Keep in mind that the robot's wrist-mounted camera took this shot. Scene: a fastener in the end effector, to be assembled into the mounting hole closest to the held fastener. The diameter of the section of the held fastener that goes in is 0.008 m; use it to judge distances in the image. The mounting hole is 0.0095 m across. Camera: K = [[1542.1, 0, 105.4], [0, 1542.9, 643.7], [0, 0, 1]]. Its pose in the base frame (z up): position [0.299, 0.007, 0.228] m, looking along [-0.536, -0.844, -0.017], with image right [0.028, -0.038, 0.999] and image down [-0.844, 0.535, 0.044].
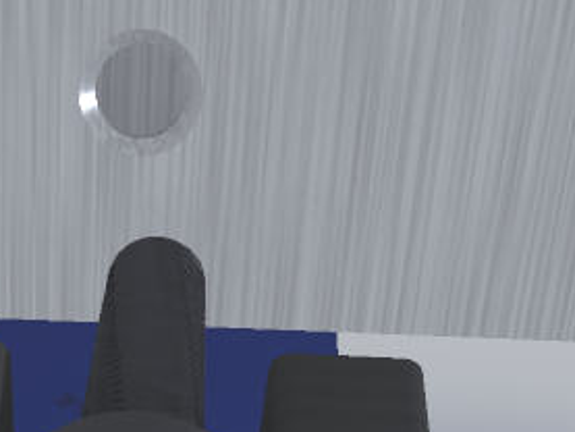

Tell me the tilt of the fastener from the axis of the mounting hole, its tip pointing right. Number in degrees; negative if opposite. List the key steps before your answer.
Tip at (155, 283)
20 mm back along its center line: (146, 378)
If it were straight, that would be at (152, 381)
The difference has a component of 5.9 px left
At about 14.58 px/mm, that's 5.9 / 14.58 = 0.4 mm
Its tail end leans asin(0.4 / 20) = 1° that way, so its tip points right
=> 1

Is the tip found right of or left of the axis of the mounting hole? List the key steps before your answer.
Tip at (155, 283), mounting hole at (140, 94)
Gap along the axis ≈ 43.8 mm
Pushed straight in, it lands at (160, 140)
Its miss has a component of 19.9 px right
Scale that way ≈ 9.73 px/mm
Offset = 19.9 / 9.73 = 2.0 mm
=> Right

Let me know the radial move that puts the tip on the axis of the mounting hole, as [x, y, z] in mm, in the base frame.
[4.5, 0.0, -2.2]

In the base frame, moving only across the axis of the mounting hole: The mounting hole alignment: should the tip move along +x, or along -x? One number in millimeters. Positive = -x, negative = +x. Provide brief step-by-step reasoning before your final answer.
Move right ≈ -2.0 mm, along [0.03, 0.00, 1.00]
Move down in the image ≈ -4.6 mm, along [-1.00, 0.00, 0.03]
x: -2.0 × 0.03 + -4.6 × -1.0 = 4.5 mm
=> -4.5

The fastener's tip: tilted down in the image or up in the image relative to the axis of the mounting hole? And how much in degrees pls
Down, 1 deg

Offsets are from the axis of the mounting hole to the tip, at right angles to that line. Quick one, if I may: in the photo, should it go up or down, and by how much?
Up, 4.6 mm

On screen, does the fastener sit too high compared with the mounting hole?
No

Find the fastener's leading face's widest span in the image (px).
96 px

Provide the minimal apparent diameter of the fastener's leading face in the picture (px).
93 px

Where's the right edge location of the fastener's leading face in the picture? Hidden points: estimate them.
(204, 284)

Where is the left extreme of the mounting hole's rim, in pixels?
(94, 93)

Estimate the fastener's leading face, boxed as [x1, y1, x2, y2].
[107, 235, 203, 329]

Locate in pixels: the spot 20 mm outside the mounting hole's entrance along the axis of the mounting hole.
(136, 145)

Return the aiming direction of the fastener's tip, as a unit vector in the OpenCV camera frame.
[0.06, -0.52, 0.85]
